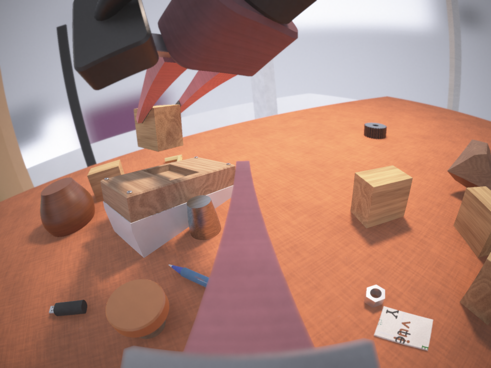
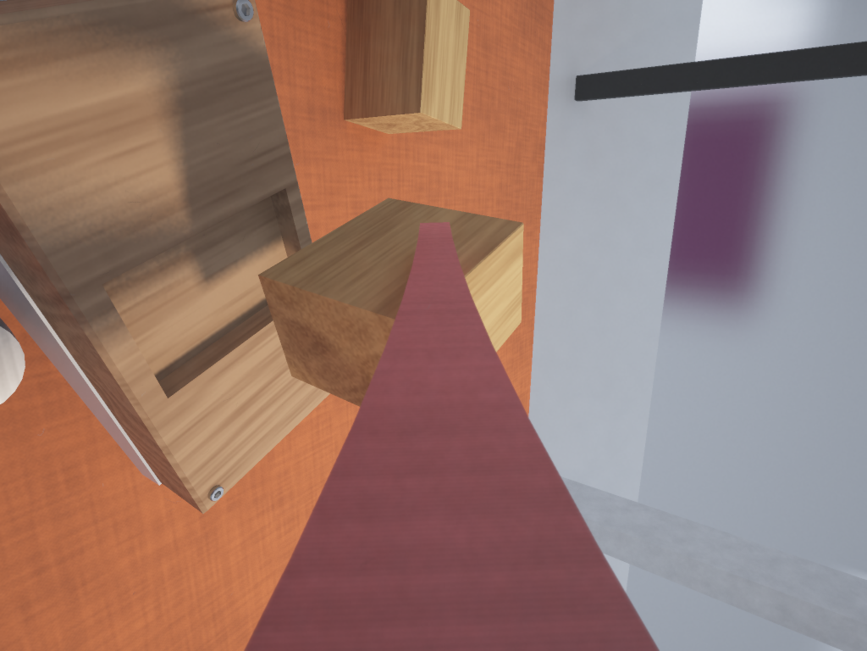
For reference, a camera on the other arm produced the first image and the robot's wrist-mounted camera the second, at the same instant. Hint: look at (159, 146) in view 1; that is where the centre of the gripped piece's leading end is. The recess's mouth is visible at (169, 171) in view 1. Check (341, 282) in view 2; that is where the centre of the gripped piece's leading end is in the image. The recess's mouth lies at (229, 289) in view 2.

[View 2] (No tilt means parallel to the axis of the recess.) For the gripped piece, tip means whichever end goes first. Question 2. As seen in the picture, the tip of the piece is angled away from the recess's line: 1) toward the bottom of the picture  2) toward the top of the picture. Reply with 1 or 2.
1
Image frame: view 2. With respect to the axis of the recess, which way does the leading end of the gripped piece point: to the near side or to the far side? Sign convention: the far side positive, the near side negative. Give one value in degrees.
3
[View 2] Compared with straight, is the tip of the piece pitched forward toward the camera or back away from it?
The tip is pitched back away from the camera.
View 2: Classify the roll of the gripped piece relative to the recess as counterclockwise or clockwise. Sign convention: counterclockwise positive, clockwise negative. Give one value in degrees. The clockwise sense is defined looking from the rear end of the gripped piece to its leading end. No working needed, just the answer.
-2
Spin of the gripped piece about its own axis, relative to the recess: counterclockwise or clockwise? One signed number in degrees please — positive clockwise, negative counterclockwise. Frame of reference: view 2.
2
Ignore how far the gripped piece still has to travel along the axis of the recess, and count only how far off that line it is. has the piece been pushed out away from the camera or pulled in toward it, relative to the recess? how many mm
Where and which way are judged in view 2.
pushed out away from the camera, 12 mm
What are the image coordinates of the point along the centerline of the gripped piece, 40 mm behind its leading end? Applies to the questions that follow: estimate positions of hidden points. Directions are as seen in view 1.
(155, 108)
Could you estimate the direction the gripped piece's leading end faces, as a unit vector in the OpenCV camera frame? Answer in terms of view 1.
[0.02, 0.93, 0.36]
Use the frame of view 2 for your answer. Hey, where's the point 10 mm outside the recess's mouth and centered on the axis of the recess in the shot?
(254, 299)
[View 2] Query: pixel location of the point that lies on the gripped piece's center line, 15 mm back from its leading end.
(385, 295)
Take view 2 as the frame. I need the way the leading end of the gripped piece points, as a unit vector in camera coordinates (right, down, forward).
[-0.84, -0.27, 0.47]
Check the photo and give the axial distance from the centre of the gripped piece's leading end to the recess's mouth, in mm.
25 mm
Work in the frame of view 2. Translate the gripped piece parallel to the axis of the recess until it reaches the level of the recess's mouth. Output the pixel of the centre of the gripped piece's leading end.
(277, 258)
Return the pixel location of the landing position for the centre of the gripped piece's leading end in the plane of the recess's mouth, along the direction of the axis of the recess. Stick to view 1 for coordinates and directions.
(161, 168)
